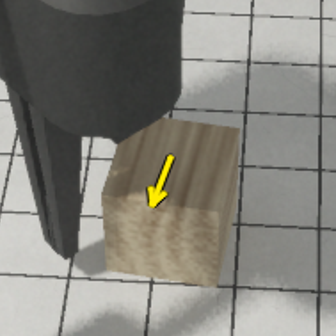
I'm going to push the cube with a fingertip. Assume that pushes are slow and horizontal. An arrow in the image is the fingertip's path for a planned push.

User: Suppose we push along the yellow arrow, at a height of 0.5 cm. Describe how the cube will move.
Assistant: It slides, and turns counterclockwise by about 20° (seen from above).
